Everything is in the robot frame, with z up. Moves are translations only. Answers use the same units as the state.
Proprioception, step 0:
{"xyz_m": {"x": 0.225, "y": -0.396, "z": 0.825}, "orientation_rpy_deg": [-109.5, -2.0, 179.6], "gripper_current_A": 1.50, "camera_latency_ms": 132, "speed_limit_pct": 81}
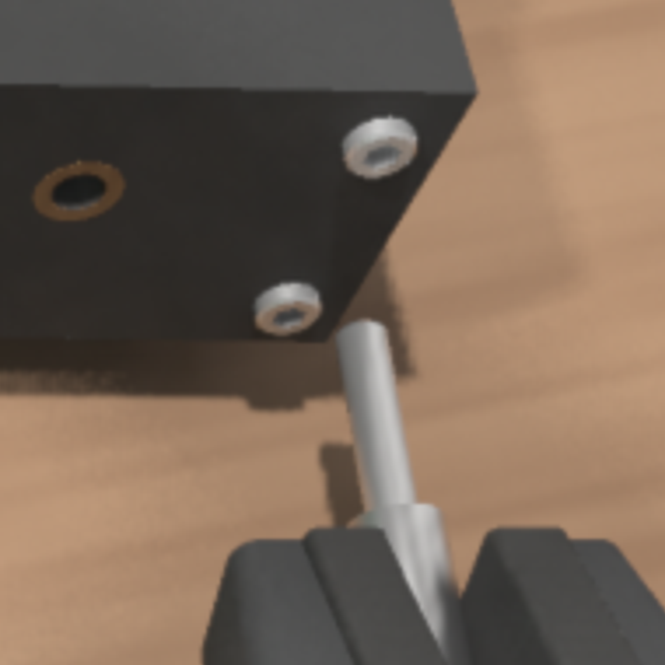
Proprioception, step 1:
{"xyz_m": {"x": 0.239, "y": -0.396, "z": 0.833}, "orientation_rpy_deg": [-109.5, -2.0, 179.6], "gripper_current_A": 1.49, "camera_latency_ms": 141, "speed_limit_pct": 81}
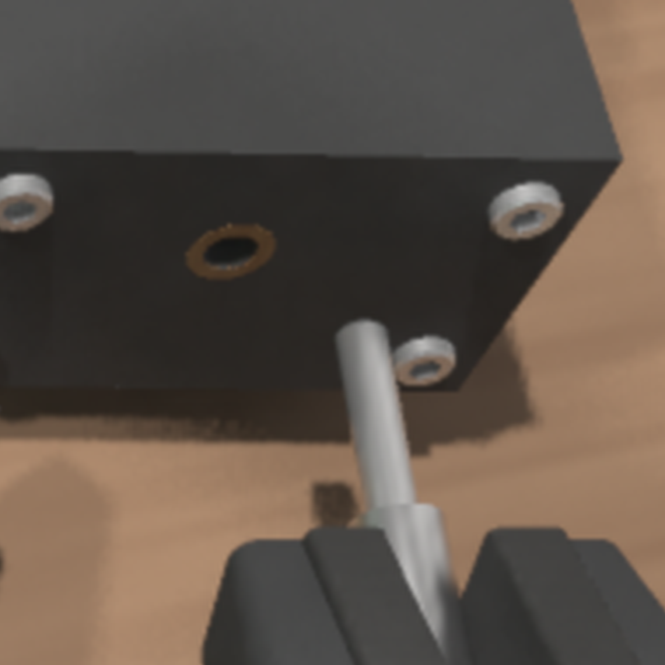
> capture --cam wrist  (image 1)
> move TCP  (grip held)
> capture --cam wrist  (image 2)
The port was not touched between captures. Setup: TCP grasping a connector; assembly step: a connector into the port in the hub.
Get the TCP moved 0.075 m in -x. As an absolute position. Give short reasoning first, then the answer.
Now at {"x": 0.239, "y": -0.396, "z": 0.833}
Move by {"x": -0.075, "y": 0.000, "z": 0.000}
x: 0.239 - 0.075 = 0.164
y: -0.396 + 0.000 = -0.396
z: 0.833 + 0.000 = 0.833
=> {"x": 0.164, "y": -0.396, "z": 0.833}

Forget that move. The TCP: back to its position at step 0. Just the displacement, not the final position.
{"x": -0.014, "y": 0.000, "z": -0.008}
